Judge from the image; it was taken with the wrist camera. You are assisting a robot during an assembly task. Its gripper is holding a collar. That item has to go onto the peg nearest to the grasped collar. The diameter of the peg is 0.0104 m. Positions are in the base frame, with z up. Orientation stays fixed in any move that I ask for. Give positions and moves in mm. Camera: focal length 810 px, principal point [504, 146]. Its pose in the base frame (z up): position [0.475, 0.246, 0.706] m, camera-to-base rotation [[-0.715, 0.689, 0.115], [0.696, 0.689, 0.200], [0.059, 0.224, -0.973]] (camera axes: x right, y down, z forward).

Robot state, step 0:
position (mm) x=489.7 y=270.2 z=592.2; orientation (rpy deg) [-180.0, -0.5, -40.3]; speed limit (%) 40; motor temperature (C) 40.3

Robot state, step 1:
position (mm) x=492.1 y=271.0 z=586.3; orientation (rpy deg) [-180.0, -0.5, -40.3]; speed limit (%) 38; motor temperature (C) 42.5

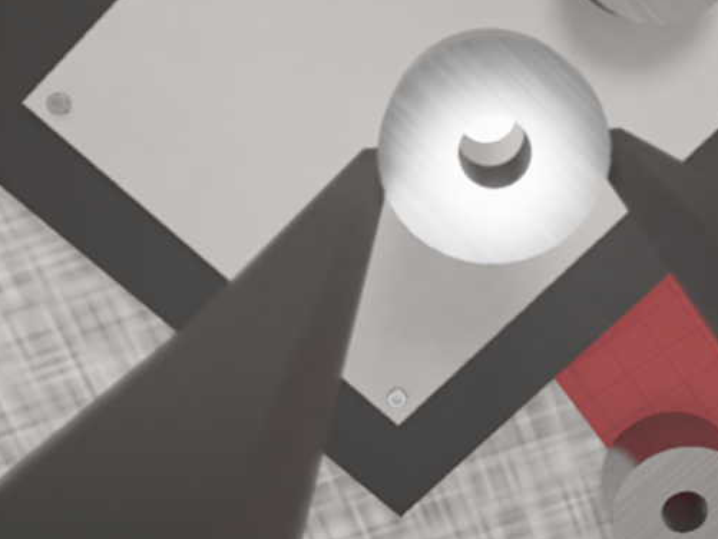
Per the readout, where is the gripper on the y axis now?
271.0

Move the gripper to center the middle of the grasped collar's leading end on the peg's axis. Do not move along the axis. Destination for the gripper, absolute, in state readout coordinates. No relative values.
x=491.9 y=270.8 z=586.3

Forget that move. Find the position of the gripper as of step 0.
x=489.7 y=270.2 z=592.2
